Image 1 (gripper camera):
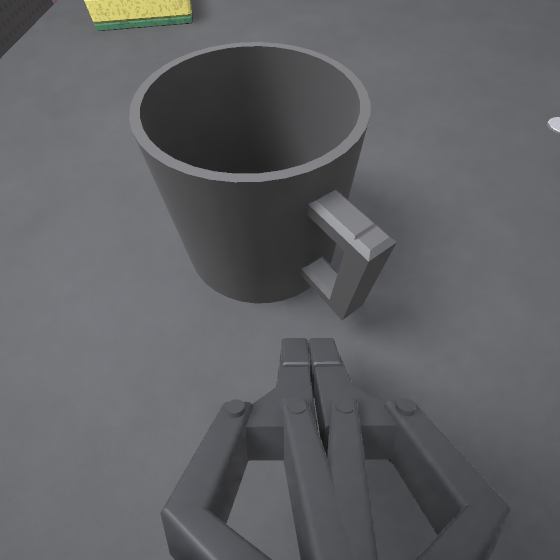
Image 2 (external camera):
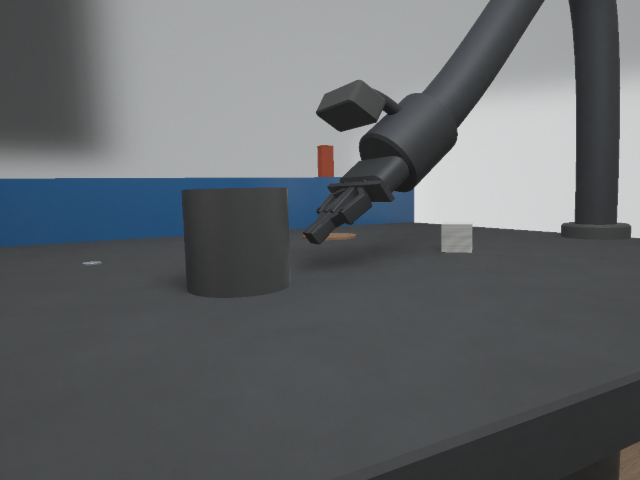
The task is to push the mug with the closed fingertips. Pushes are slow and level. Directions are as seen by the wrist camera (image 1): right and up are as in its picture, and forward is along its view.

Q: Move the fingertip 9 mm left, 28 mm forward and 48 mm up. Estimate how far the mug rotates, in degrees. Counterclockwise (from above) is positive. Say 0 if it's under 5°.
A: 0
